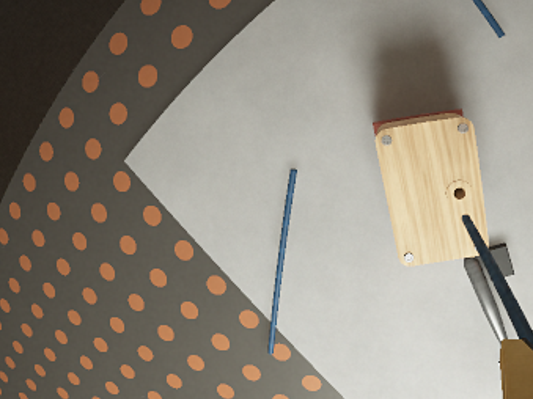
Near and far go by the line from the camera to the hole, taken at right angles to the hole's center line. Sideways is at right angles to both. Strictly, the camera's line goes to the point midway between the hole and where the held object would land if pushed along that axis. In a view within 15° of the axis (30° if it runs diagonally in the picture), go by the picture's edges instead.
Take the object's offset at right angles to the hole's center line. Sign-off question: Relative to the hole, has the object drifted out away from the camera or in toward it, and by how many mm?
Out away from the camera, 6.4 mm
